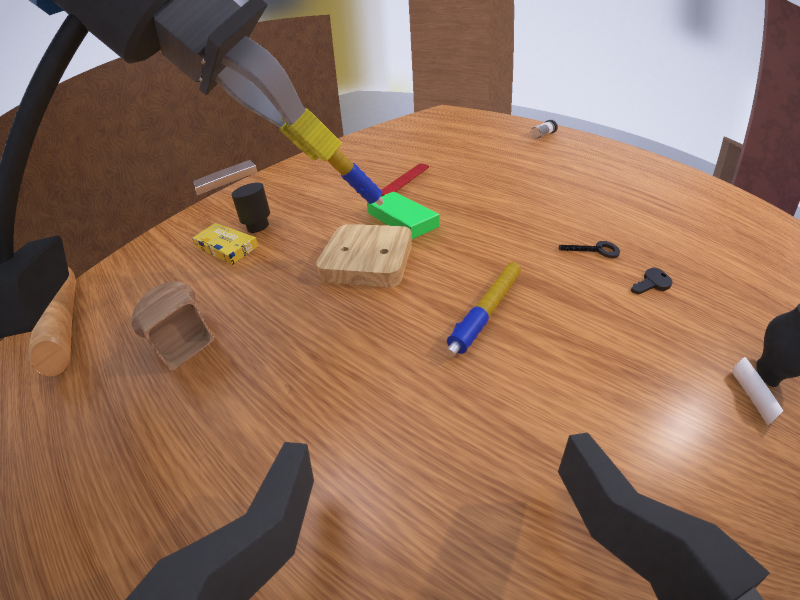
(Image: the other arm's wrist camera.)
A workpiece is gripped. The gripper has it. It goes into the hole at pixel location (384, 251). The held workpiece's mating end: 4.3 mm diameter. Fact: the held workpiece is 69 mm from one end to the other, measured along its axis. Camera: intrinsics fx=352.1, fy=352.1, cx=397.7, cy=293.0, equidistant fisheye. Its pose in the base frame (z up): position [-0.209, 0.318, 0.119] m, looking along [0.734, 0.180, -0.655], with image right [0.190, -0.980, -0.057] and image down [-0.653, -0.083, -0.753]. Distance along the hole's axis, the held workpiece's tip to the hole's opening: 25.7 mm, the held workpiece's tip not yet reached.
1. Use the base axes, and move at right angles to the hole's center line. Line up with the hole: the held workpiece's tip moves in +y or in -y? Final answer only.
-y
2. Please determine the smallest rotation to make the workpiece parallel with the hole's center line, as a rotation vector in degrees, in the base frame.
[31, 16, 0]
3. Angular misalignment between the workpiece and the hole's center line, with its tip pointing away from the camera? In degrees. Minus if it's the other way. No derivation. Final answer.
+8
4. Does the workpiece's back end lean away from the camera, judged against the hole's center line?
no
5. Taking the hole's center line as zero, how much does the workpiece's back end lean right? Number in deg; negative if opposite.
-34
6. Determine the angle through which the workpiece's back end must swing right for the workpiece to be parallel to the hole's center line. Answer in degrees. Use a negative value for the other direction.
+34
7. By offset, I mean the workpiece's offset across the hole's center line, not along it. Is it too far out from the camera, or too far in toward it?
Too far out from the camera, 8.7 mm.
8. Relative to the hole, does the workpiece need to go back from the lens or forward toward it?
Forward toward the lens, 8.7 mm.
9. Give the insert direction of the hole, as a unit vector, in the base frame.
[0.00, 0.00, -1.00]
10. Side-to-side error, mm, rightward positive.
0.9 mm
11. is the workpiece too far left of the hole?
no
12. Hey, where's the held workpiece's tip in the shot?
(381, 202)
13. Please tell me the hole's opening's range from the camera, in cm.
19.6 cm
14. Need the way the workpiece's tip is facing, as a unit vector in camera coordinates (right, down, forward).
[0.59, 0.49, 0.64]
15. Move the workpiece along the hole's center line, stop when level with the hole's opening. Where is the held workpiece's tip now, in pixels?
(384, 242)
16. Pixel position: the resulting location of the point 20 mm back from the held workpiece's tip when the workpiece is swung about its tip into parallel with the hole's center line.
(377, 168)
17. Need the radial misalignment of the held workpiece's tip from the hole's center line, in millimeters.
8.8 mm
